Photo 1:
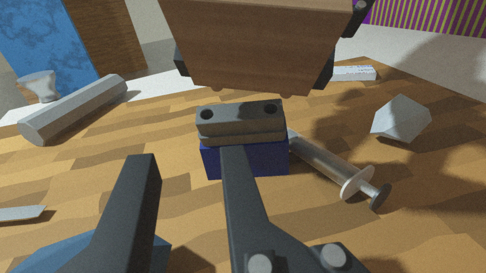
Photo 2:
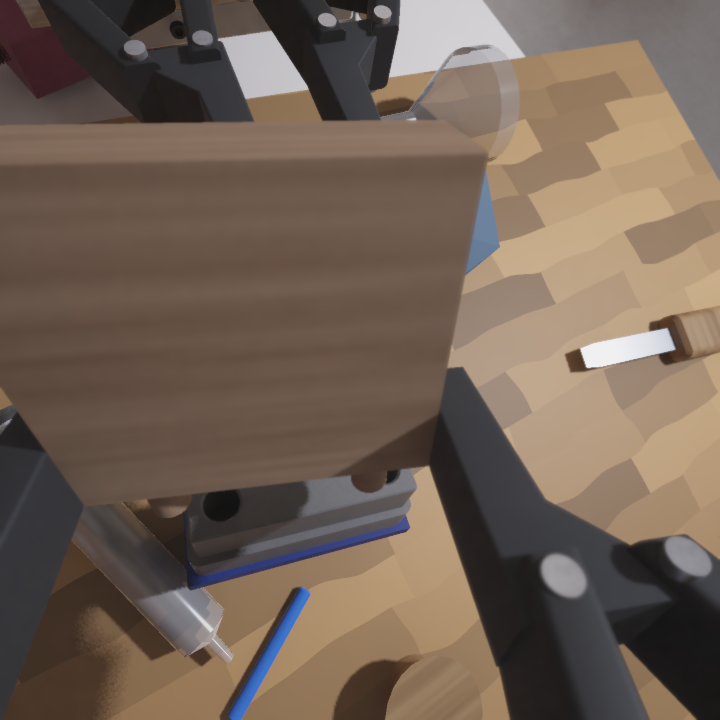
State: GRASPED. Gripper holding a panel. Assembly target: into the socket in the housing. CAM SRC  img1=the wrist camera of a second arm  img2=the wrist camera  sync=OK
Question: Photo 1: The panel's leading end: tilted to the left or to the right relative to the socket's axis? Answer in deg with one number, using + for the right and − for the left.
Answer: -4

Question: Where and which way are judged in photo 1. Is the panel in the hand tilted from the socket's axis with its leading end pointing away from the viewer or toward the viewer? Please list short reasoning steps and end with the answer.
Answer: If it were straight, the panel would be seen about 43° from end-on
It's seen about 28° from end-on
Its rear end leans 43 - 28 = 15° toward the viewer, so its leading end points away from the viewer
So: away

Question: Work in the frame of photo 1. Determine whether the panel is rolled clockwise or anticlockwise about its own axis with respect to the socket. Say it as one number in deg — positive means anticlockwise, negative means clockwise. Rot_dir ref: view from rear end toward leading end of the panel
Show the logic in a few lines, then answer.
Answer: Across its leading end, its midline runs from [211, 85] to [291, 93]
Matched to the socket, that would run from [210, 91] to [291, 88]
So it's rolled about 9° clockwise
So: -9

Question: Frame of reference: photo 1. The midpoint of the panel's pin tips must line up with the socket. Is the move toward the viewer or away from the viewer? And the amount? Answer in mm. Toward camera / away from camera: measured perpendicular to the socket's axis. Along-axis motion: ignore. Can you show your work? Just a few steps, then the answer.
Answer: Photo 1: leading end at [251, 89], socket at [238, 111]
Photo 2: leading end at [273, 490], socket at [307, 484]
Let g be the gap along the axis, d the offset away from photo 1's camera, and s the offset to the right in photo 1
s ≈ 9.5 mm
In photo 1 it looks 10.4 mm out along the axis: 0.63 g + 0.78 d - 0.04 s = 10.4
In photo 2 it looks -2.6 mm out along the axis: 0.36 g - 0.8 d - 0.47 s = -2.6
Solving: g = 12.8 mm, d = 3.4 mm
So: 3.4 mm toward
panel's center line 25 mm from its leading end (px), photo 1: [252, 64]
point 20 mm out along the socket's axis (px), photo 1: [233, 88]
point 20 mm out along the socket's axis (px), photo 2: [315, 448]
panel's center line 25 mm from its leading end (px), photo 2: [256, 405]
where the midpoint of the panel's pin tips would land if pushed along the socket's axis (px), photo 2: [272, 510]
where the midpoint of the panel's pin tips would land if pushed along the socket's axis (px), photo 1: [252, 104]

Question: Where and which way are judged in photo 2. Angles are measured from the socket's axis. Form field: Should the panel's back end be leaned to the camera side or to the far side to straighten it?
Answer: The back end should be leaned 13° to the camera side.
